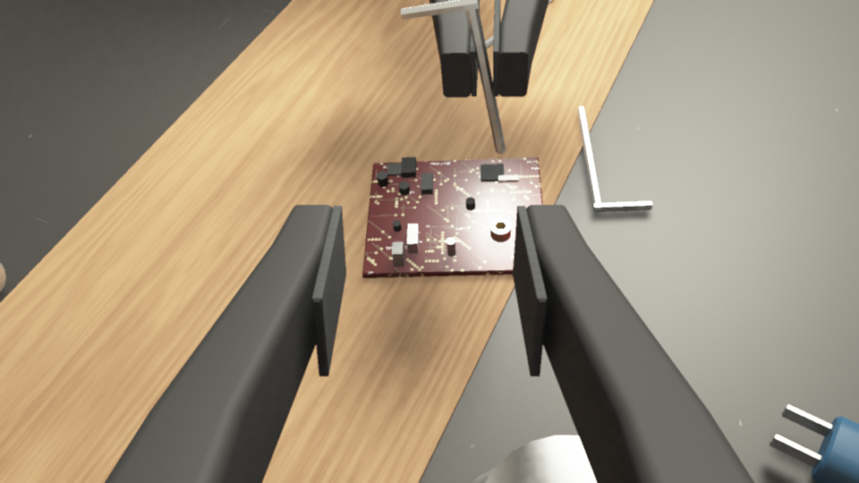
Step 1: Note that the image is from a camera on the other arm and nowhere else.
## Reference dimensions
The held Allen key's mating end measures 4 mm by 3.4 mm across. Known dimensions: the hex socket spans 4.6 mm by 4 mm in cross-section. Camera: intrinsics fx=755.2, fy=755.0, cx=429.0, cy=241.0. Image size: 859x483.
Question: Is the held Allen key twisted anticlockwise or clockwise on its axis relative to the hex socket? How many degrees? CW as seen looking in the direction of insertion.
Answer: Can't tell exactly from this view: probably between 30° clockwise and 3° anticlockwise. I'd look again from closer, or from another side.

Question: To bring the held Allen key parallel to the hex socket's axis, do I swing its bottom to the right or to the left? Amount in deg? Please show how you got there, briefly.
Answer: Bottom at [500, 151]
50 mm back along its center line: [479, 43]
If it were straight, that would be at [501, 43]
The difference has a component of 21.8 px to the left
At about 3.0 px/mm, that's 21.8 / 3.0 = 7.3 mm
Its top leans asin(7.3 / 50) = 8° that way, so its bottom points to the right
So: 8° left

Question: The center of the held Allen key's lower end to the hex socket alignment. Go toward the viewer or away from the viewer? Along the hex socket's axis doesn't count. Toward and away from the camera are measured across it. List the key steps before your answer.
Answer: Bottom at [500, 151], hex socket at [500, 225]
Gap along the axis ≈ 41.5 mm
Pushed straight in, it lands at [500, 221]
Its miss has a component of 4.5 px away from the viewer
Scale that way ≈ 1.79 px/mm
Offset = 4.5 / 1.79 = 2.5 mm
So: Toward
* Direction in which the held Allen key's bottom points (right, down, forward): [0.21, 0.63, 0.74]
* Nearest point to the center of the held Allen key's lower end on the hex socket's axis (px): [500, 155]
